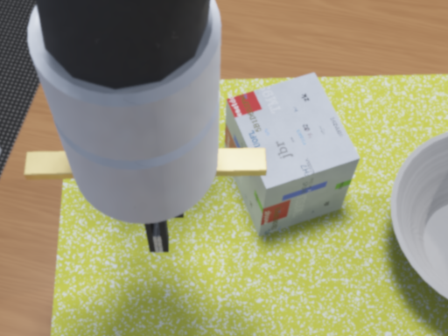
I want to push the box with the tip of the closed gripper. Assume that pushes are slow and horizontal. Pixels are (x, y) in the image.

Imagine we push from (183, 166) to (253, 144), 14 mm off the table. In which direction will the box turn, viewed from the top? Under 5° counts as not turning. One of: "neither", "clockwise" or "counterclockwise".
clockwise
